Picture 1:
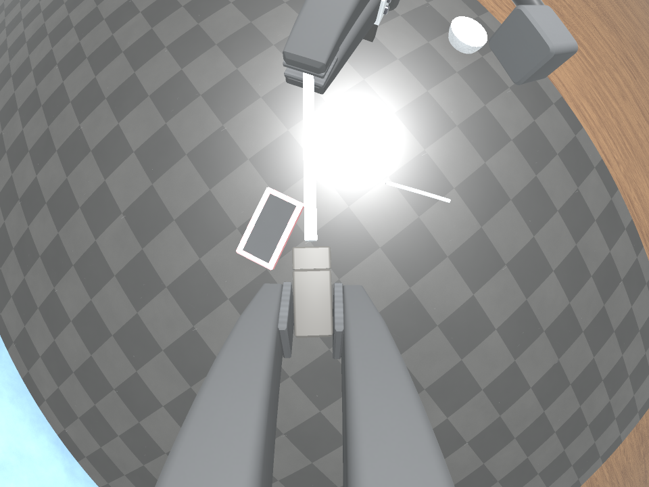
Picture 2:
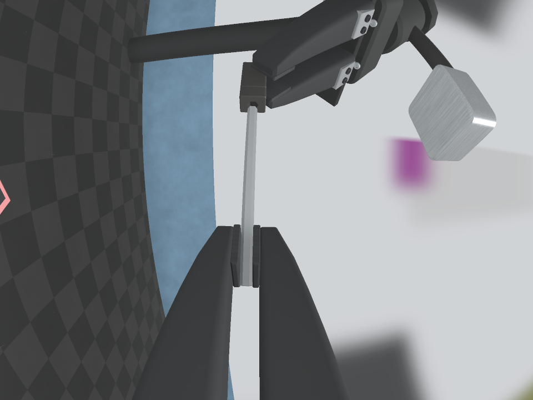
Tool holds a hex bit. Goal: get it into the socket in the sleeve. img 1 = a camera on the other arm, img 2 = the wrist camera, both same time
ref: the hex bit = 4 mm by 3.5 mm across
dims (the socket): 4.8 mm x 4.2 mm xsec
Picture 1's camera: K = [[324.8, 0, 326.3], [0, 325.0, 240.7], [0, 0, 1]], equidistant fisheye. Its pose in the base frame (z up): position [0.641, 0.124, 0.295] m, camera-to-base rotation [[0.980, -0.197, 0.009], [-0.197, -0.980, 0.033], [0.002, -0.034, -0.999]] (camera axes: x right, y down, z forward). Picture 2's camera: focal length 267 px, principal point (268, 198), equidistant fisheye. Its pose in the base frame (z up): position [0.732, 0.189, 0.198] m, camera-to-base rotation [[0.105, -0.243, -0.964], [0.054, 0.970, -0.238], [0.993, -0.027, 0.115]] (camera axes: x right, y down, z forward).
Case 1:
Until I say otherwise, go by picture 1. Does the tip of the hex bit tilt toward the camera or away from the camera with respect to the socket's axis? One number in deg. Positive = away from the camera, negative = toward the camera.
0.0
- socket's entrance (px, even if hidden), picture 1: (311, 248)
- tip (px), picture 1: (311, 241)
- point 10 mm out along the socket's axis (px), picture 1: (310, 212)
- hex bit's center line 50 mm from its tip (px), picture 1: (308, 85)
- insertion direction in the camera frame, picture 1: [0.03, 0.99, -0.11]
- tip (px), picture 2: (252, 108)
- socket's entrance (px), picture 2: (252, 105)
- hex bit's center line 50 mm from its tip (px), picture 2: (247, 225)
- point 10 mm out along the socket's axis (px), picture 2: (251, 123)
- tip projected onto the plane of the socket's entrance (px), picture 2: (252, 105)
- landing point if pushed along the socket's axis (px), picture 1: (311, 248)
